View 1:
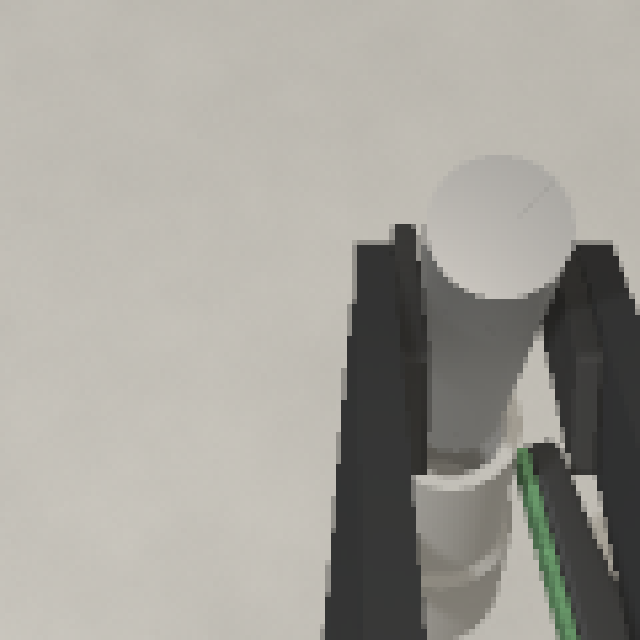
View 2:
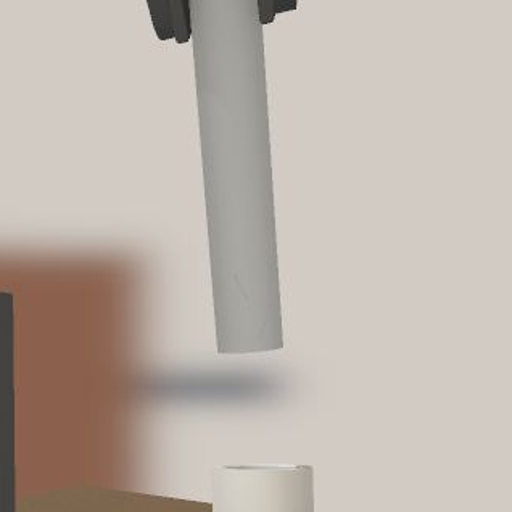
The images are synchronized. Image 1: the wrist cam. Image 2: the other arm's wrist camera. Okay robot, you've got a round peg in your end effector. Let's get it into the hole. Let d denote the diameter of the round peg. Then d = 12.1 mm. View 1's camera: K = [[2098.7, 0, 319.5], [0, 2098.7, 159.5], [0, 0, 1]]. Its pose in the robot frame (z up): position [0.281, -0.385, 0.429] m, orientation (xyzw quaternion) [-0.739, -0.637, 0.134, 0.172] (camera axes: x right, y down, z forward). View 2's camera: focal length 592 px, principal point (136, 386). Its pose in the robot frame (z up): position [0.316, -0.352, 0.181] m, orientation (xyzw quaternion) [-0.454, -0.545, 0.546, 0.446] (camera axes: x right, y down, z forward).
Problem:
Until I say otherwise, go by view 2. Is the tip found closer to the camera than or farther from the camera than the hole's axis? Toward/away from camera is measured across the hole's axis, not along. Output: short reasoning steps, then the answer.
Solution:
View 2: tip at (250, 349), hole at (261, 466)
View 1: tip at (454, 402), hole at (449, 421)
Let g be the gap along the axis, d the offset away from view 2's camera, and s the offset to the right in view 2
s ≈ -1.6 mm
In view 2 it looks 21.7 mm out along the axis: 1.0 g + 0.07 d = 21.7
In view 1 it looks 2.3 mm out along the axis: 0.38 g + 0.89 d + 0.27 s = 2.3
Solving: g = 22.1 mm, d = -6.4 mm
Final answer: Closer
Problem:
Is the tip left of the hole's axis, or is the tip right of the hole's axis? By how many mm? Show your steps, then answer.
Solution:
Tip at (250, 349), hole at (261, 466)
Gap along the axis ≈ 22.2 mm
Pushed straight in, it lands at (252, 469)
Its miss has a component of 8.5 px left
Scale that way ≈ 5.39 px/mm
Offset = 8.5 / 5.39 = 1.6 mm
Final answer: Left, 1.6 mm
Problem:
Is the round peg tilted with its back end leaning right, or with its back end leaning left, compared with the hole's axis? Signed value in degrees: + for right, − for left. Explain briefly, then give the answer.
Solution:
Tip at (250, 349)
50 mm back along its center line: (229, 65)
If it were straight, that would be at (243, 91)
The difference has a component of 13.0 px left
At about 5.56 px/mm, that's 13.0 / 5.56 = 2.3 mm
Its back end leans asin(2.3 / 50) = 3° that way, so its tip points right
Final answer: -3
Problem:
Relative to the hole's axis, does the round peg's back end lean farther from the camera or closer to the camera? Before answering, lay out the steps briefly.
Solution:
Tip at (250, 349)
50 mm back along its center line: (229, 65)
If it were straight, that would be at (243, 91)
The difference has a component of 34.7 px closer to the camera
At about 3.12 px/mm, that's 34.7 / 3.12 = 11.1 mm
Its back end leans asin(11.1 / 50) = 13° that way, so its tip points farther from the camera
Final answer: Closer
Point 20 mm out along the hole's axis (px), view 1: (457, 360)
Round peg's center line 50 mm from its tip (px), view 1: (476, 318)
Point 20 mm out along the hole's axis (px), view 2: (258, 364)
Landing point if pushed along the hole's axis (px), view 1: (446, 467)
